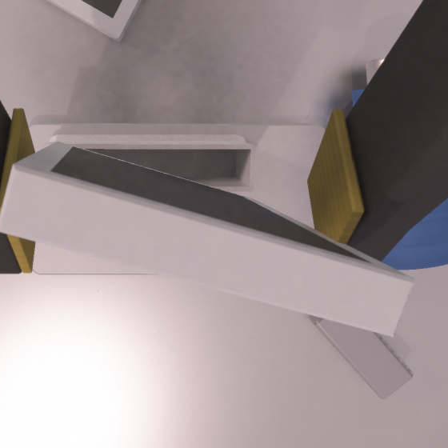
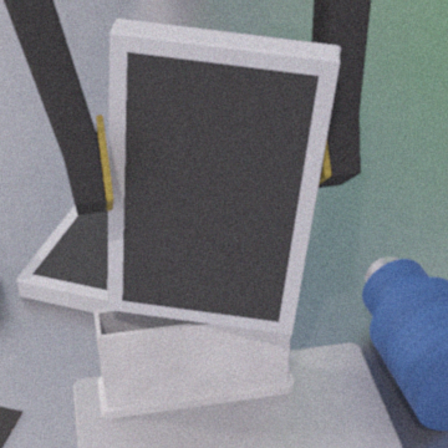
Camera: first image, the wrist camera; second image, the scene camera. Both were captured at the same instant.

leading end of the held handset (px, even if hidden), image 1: [153, 185]
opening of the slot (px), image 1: [146, 168]
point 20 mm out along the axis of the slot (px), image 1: [145, 173]
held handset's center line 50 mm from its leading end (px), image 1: [174, 210]
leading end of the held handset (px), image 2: [201, 314]
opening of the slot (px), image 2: [192, 311]
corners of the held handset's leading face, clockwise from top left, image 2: [114, 294], [291, 318], [289, 334], [109, 310]
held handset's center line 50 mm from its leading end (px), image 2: [212, 186]
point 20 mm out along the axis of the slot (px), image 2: [190, 265]
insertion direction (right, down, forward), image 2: [0.02, 0.76, 0.65]
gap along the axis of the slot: 3.0 mm
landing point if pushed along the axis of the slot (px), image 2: [201, 320]
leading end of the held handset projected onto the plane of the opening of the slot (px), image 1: [153, 184]
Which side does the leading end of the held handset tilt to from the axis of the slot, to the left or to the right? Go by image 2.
left
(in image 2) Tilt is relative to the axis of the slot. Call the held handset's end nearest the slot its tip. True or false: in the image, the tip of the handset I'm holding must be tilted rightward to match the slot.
True
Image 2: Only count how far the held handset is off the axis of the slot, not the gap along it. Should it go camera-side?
No.
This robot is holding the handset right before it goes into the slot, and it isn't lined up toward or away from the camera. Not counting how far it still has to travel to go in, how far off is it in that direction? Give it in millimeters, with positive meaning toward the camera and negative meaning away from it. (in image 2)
+4.7 mm
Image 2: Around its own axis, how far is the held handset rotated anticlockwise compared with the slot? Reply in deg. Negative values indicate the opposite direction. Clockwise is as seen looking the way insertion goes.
-16.6
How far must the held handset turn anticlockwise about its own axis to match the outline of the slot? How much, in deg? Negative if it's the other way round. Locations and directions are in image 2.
+16.6
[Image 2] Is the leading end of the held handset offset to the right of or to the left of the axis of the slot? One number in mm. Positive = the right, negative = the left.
+2.8
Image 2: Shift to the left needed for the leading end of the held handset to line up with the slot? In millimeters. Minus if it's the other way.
+2.8
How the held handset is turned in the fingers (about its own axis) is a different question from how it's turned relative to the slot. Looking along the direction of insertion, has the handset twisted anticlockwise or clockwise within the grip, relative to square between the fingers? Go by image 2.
clockwise
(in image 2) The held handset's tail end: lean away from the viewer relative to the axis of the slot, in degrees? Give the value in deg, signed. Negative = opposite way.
+0.7
